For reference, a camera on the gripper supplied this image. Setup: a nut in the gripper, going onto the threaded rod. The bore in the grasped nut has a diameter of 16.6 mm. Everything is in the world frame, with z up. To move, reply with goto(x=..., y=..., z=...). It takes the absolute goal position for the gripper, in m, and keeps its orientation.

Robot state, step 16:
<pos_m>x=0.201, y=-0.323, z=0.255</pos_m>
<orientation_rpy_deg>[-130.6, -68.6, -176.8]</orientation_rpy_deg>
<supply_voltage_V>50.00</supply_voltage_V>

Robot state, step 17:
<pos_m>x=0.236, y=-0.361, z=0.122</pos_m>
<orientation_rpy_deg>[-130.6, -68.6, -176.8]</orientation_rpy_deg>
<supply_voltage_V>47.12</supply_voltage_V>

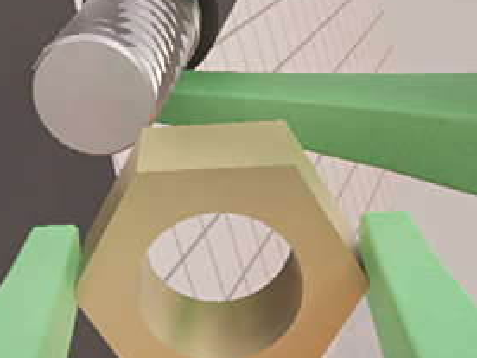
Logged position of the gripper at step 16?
x=0.201, y=-0.323, z=0.255
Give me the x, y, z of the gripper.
x=0.236, y=-0.361, z=0.122
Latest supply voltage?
47.12 V
